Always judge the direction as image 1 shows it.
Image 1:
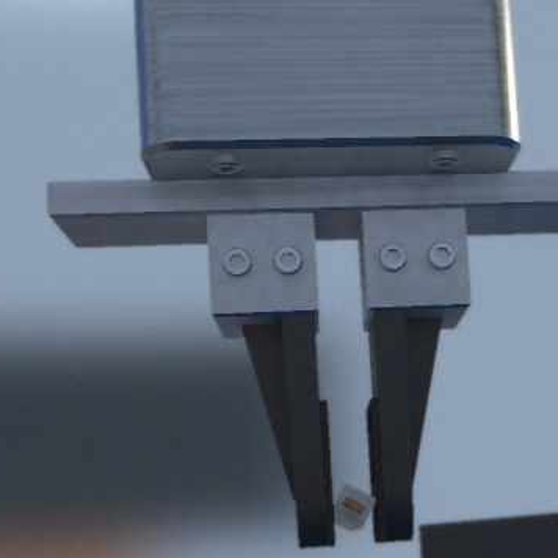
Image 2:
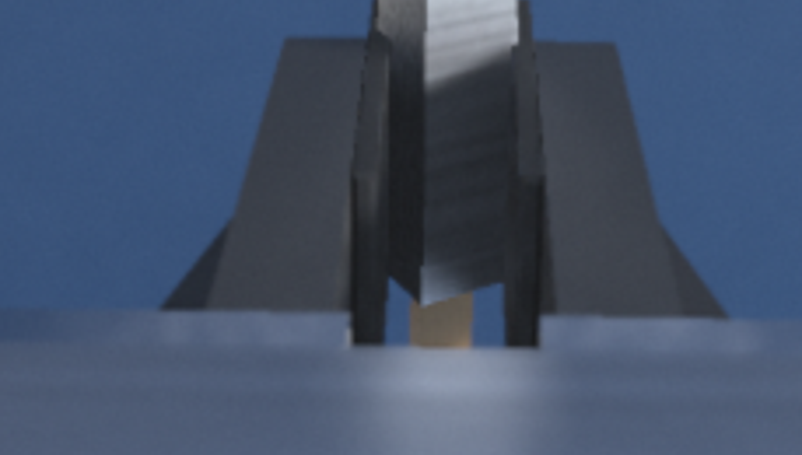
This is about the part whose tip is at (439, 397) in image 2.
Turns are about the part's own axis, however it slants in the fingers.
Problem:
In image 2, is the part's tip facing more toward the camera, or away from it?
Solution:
Away

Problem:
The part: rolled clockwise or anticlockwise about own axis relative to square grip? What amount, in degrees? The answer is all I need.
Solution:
31.0° clockwise
